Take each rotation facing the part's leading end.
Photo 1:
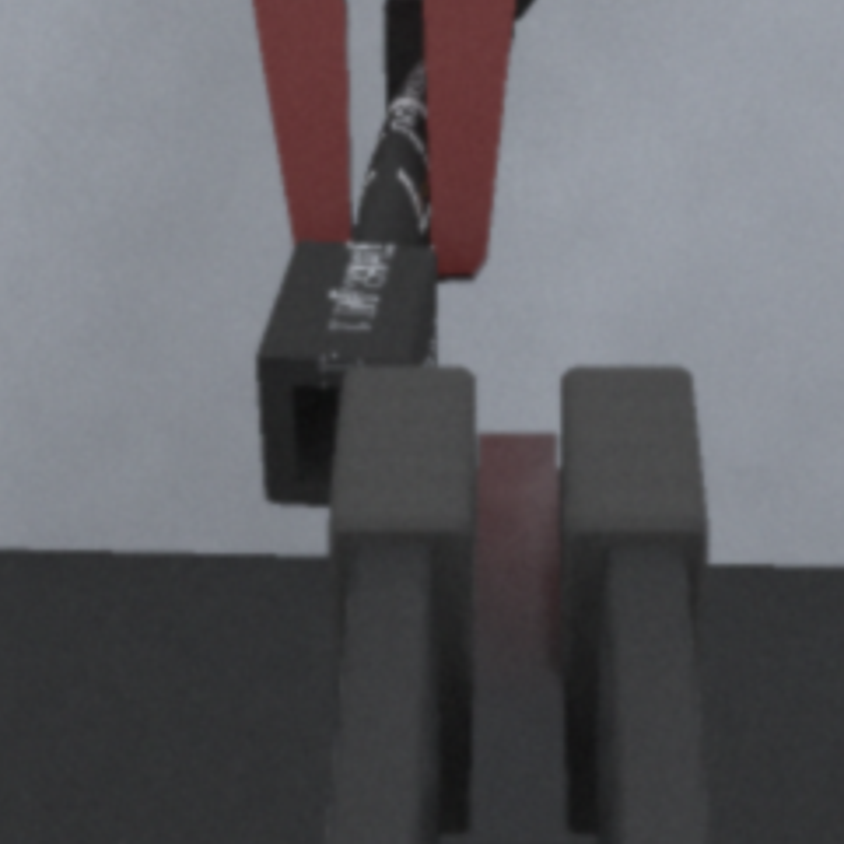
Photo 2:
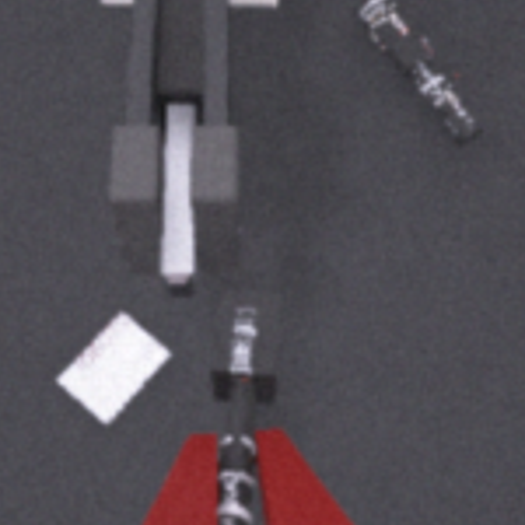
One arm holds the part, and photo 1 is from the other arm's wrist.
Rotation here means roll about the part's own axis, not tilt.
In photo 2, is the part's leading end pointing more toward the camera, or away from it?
Away
